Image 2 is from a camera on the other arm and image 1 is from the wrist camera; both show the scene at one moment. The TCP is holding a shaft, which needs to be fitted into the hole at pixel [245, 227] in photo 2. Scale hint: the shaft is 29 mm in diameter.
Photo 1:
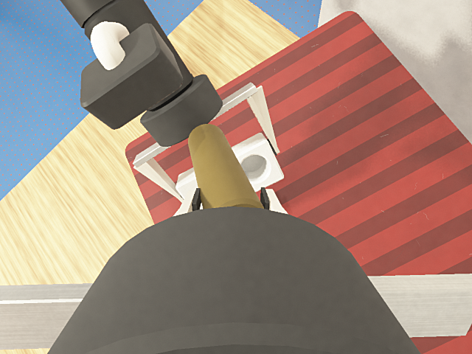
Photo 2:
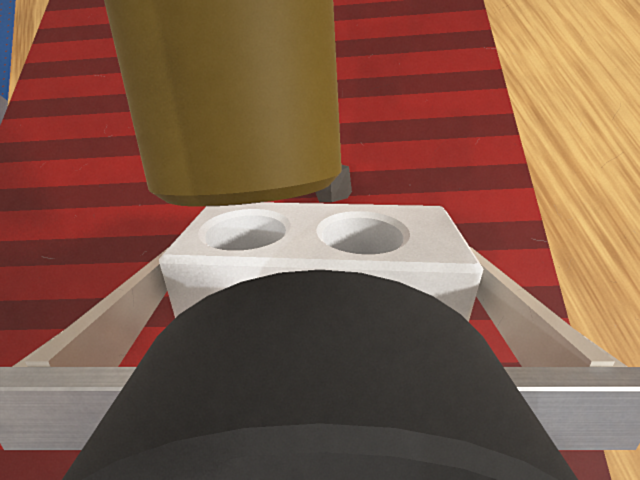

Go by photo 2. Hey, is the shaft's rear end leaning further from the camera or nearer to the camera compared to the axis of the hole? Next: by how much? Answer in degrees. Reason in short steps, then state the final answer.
If it were straight, the shaft would be seen about 70° from end-on
It's seen about 81° from end-on
Its rear end leans 81 - 70 = 11° further from the camera, so its tip points nearer to the camera
Answer: Further, 11°
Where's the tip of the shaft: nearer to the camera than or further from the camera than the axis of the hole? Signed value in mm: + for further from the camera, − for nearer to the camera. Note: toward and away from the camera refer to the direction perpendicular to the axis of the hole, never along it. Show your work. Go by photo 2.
Photo 2: tip at (251, 188), hole at (245, 227)
Photo 1: tip at (206, 140), hole at (254, 169)
Let g be the gap along the axis, d the offset away from photo 2's camera, and s the offset to the right in photo 2
s ≈ 2.3 mm
In photo 2 it looks 6.1 mm out along the axis: 0.9 g + 0.44 d = 6.1
In photo 1 it looks -35.7 mm out along the axis: 0.45 g + 0.83 d + 0.33 s = -35.7
Solving: g = 38.4 mm, d = -64.8 mm
Answer: -64.8
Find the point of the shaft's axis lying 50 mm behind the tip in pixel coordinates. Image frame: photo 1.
(219, 174)
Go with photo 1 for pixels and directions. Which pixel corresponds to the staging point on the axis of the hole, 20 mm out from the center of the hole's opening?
(258, 178)
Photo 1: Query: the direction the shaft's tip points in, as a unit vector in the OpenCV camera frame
[-0.26, -0.54, 0.80]
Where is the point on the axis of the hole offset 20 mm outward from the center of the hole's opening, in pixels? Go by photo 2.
(238, 176)
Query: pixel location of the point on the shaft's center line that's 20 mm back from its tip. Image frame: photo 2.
(231, 46)
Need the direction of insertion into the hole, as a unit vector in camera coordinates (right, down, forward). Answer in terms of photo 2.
[0.01, 0.87, 0.49]
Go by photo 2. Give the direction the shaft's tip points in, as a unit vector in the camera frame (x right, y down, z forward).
[0.07, 0.95, 0.32]
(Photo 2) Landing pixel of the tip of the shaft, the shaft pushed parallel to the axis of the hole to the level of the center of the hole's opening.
(270, 357)
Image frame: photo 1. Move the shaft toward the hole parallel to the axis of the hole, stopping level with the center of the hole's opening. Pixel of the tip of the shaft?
(206, 127)
